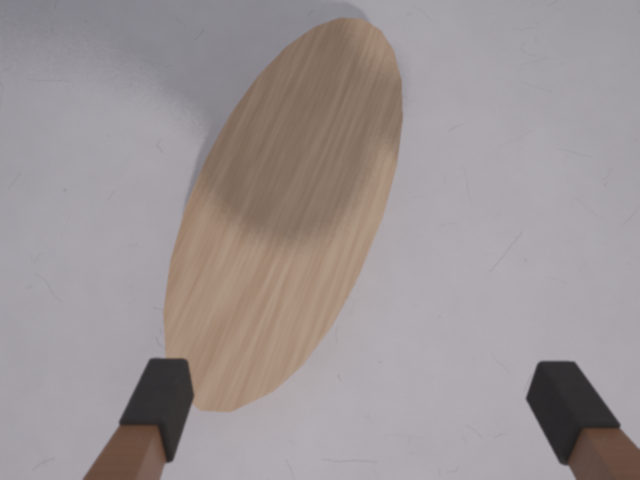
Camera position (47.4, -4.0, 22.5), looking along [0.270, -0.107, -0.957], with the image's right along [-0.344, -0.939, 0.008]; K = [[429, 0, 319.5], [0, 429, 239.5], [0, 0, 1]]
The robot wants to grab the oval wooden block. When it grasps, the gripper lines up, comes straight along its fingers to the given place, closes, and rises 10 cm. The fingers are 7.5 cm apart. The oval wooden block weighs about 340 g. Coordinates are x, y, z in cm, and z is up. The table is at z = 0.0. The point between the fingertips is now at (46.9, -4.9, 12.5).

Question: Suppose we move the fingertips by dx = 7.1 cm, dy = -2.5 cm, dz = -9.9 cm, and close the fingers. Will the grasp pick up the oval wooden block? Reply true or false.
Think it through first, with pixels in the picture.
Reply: Open fingertips: (259, 214) and (411, 215)
Their height above the table: 2.6 cm
Way in: a finger hits the oval wooden block at (238, 246).
Answer: false
